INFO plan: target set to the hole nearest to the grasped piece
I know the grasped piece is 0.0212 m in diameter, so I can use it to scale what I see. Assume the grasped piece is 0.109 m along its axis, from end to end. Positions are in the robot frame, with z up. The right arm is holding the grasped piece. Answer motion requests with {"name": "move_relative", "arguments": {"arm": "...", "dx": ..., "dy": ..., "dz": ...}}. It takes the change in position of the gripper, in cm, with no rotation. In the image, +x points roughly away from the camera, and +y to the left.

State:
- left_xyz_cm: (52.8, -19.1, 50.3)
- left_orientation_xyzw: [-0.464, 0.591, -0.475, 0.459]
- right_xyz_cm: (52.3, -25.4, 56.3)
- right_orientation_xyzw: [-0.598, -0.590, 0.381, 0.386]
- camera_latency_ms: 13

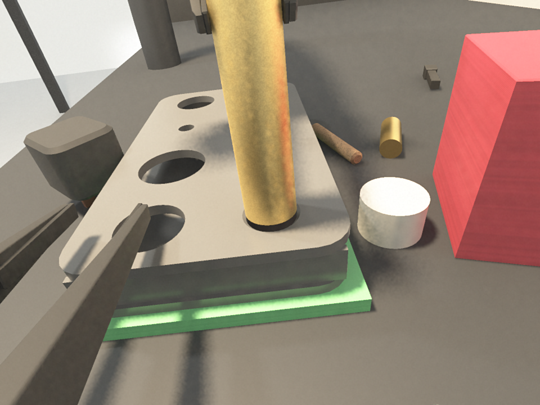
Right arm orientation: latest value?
[-0.598, -0.590, 0.381, 0.386]
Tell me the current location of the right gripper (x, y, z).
(52.3, -25.4, 56.3)
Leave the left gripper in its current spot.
{"name": "move_relative", "arguments": {"arm": "left", "dx": 0.0, "dy": 0.0, "dz": 0.0}}
